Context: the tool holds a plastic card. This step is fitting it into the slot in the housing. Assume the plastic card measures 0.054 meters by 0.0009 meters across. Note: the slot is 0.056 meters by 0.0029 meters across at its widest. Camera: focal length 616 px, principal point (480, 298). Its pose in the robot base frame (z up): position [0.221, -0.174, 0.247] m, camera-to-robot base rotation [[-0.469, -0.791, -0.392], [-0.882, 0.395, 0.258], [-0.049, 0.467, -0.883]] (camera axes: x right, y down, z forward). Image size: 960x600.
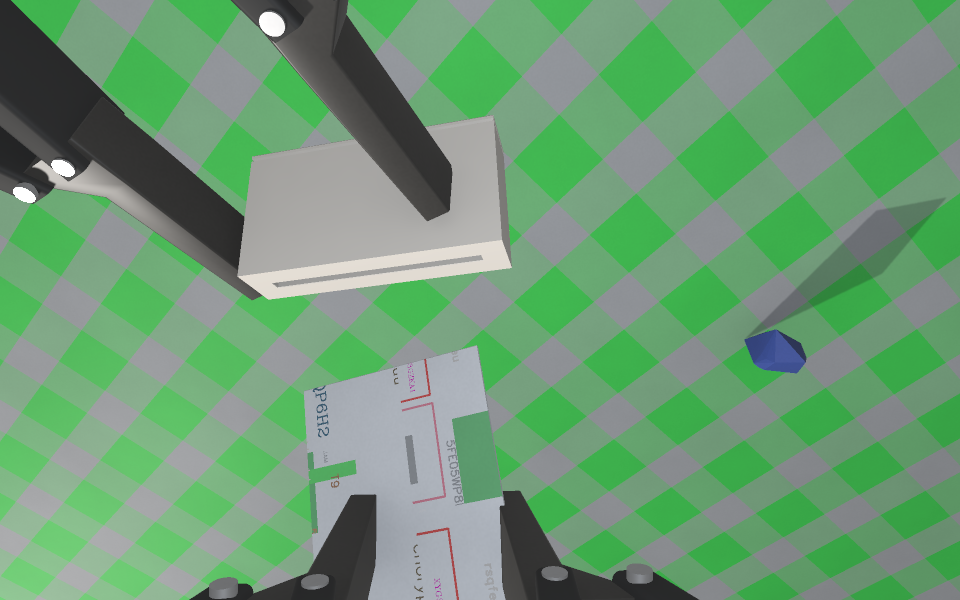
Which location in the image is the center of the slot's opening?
(375, 272)
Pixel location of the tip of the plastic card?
(387, 369)
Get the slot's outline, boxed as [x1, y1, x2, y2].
[272, 255, 483, 287]
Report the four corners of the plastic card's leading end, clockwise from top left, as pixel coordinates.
(307, 389), (471, 346), (473, 346), (309, 390)
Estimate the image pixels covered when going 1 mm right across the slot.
3.9
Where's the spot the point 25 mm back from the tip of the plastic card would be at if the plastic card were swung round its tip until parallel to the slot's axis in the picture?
(386, 460)
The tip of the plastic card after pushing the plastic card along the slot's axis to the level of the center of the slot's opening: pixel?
(388, 307)
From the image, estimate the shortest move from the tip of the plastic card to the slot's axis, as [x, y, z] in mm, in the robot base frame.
[15.8, -9.1, 14.6]
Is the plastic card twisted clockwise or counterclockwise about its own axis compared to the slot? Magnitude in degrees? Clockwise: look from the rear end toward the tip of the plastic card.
8° counterclockwise
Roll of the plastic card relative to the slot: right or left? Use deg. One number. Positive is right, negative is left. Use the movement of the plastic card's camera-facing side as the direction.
-8
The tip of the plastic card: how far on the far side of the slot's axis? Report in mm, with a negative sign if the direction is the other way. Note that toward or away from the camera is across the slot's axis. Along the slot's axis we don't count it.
+23.1
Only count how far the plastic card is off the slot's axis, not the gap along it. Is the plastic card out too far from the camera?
Yes
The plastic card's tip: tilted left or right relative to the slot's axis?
Left
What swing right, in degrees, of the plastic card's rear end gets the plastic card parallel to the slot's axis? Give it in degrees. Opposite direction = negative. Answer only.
-7
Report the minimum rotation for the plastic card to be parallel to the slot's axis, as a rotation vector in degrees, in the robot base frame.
[-4, 4, -4]
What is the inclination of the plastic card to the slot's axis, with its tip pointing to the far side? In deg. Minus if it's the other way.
0
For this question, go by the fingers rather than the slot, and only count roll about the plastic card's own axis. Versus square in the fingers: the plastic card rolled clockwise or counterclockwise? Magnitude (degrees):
23° counterclockwise
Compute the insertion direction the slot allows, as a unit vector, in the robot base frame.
[0.59, -0.22, -0.78]
